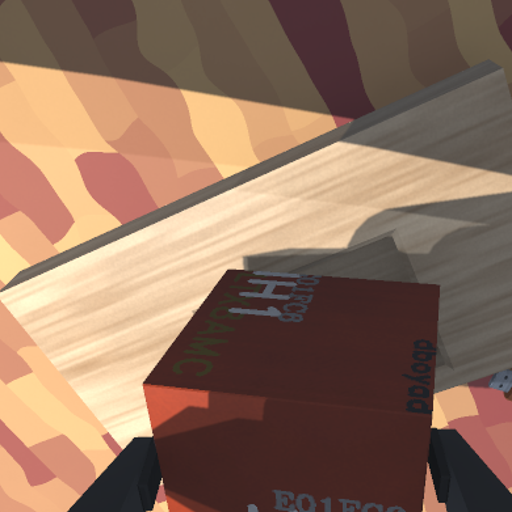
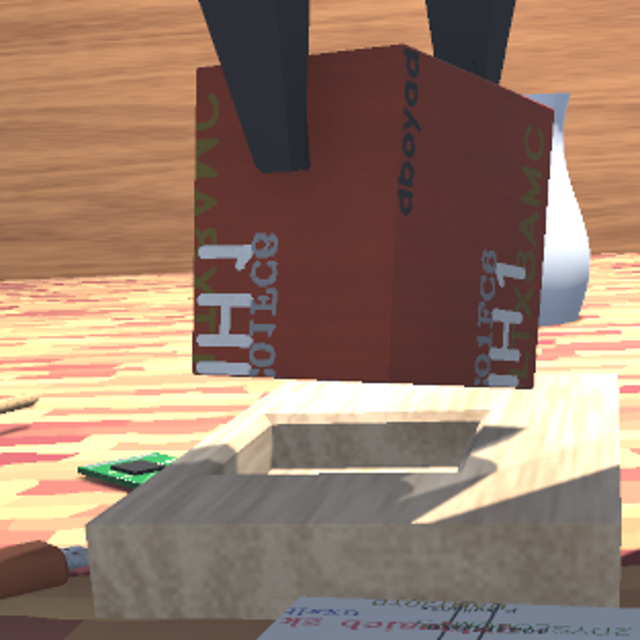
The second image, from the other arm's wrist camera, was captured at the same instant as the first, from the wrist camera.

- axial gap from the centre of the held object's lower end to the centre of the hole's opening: 11.8 mm

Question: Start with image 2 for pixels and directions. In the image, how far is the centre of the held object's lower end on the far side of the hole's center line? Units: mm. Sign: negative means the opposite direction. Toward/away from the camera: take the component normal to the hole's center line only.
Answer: -4.7

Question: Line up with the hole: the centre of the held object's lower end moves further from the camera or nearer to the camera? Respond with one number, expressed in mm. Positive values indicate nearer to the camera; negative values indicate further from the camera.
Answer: -4.7
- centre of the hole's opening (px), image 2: (351, 439)
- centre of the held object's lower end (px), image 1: (331, 345)

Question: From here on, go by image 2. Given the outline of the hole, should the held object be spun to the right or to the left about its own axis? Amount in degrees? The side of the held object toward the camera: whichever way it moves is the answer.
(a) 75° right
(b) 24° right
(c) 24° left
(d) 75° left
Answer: b

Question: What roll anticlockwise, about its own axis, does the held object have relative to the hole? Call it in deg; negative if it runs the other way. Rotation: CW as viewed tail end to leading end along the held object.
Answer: -24
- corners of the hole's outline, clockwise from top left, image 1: (200, 314), (392, 237), (446, 368), (272, 427)
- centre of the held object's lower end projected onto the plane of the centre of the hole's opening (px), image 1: (331, 324)
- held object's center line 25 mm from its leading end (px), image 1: (313, 400)
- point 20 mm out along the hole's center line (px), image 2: (346, 337)
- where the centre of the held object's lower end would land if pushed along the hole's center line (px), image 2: (372, 442)

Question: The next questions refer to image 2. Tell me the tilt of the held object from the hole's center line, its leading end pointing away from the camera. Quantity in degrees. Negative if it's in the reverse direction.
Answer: -8

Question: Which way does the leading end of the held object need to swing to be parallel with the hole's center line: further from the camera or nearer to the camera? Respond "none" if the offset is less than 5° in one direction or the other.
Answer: further

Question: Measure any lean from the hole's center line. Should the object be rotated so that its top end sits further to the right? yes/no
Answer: no

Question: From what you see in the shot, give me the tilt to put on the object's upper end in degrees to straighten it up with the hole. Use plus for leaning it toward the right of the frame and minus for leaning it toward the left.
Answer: -5°
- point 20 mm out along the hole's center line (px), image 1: (325, 380)
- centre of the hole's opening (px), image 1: (326, 341)
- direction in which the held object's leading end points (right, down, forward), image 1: [0.18, -0.52, 0.84]
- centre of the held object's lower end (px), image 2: (370, 382)
